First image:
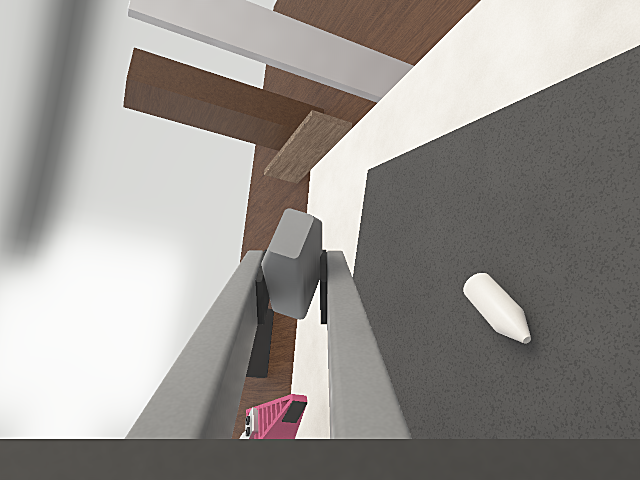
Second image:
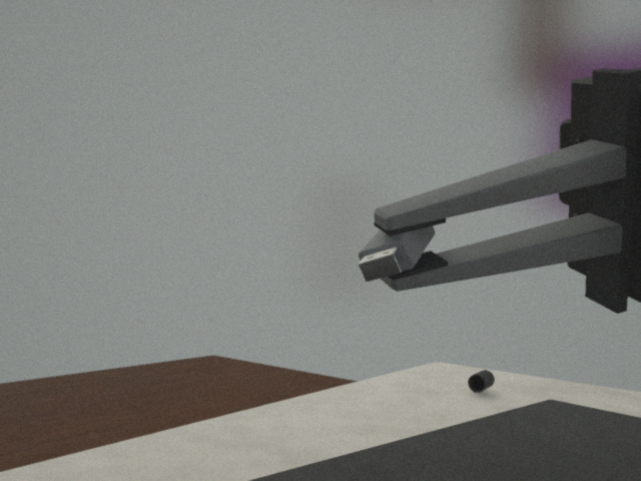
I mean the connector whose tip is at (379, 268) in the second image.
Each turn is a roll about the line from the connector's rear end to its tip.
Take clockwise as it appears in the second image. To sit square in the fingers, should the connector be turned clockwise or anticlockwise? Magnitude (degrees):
Clockwise, 19°
